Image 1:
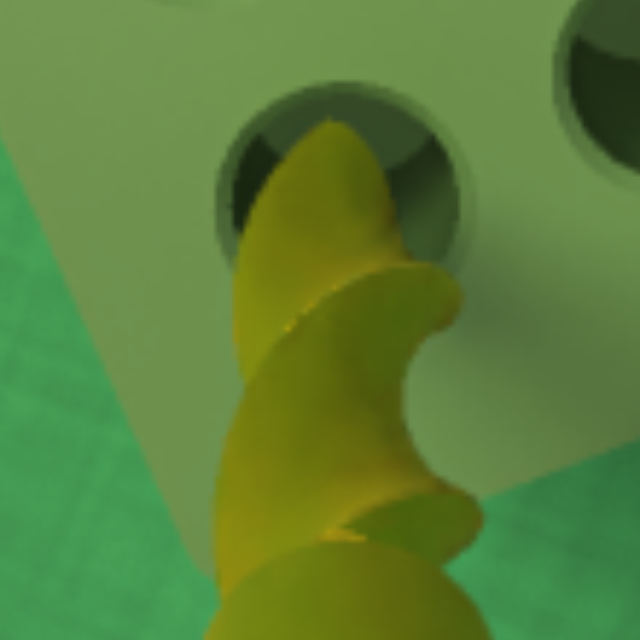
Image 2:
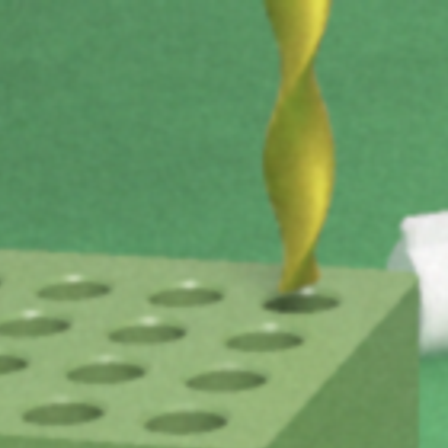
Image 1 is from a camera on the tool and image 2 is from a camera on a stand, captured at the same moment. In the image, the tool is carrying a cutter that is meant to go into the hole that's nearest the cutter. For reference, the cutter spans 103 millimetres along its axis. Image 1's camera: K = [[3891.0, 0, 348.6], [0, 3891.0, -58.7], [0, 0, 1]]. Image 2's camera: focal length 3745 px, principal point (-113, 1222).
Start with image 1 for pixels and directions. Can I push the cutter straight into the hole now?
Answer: Yes. It's lined up and straight, so slide it straight in.
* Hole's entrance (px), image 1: (345, 208)
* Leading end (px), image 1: (347, 223)
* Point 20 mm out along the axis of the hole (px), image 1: (345, 331)
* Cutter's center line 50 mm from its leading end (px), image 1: (348, 597)
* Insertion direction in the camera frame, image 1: [0.00, -0.23, 0.97]
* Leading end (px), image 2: (299, 282)
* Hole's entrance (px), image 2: (300, 300)
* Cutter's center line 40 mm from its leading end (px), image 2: (297, 28)
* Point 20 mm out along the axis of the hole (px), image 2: (299, 176)
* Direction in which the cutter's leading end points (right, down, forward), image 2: [0.07, 0.86, 0.51]
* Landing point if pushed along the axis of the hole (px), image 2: (299, 300)
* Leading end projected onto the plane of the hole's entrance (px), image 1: (347, 207)
